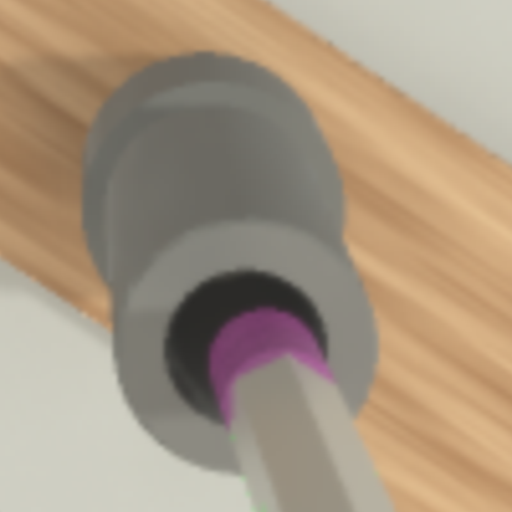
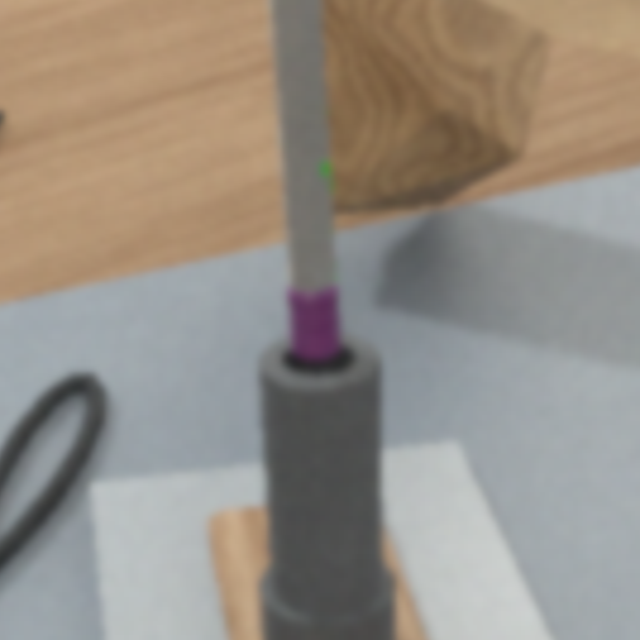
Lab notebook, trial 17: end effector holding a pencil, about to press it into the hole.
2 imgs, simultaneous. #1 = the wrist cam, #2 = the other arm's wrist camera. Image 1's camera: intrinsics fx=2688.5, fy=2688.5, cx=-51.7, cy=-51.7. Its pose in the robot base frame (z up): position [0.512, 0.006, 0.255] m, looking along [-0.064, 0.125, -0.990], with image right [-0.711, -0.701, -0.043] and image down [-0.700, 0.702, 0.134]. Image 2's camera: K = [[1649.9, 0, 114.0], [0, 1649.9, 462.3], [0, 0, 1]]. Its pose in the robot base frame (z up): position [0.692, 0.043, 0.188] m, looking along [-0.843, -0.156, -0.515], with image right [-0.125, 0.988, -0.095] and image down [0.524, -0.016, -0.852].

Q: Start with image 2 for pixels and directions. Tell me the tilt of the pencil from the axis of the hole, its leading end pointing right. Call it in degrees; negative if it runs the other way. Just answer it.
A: +1

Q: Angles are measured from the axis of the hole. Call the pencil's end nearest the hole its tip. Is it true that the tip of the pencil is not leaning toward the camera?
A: No

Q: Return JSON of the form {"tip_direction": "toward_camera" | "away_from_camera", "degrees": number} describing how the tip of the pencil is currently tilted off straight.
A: {"tip_direction": "toward_camera", "degrees": 2}

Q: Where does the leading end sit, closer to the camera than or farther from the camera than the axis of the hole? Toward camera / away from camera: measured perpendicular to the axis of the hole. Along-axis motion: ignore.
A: Farther

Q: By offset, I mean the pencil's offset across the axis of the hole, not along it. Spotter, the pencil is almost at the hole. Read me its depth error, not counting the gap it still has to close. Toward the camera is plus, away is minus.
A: -1 mm
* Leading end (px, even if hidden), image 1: (263, 359)
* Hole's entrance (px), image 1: (246, 349)
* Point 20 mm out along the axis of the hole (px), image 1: (266, 436)
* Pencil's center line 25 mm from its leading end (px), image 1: (308, 475)
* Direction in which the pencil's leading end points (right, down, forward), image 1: [0.00, -0.14, 0.99]
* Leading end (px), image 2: (316, 352)
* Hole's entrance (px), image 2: (319, 357)
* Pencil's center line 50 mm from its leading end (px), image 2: (296, 32)
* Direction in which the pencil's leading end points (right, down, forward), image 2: [0.12, 0.87, 0.48]
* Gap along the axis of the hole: 0 mm
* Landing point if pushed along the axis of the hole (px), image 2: (316, 353)
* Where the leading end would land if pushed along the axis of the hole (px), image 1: (263, 358)

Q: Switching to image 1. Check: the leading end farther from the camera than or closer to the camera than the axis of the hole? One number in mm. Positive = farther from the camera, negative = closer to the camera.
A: +1

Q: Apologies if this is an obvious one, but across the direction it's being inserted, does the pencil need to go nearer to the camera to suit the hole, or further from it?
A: nearer

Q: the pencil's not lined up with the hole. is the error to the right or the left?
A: to the right

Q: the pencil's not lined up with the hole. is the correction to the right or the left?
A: to the left
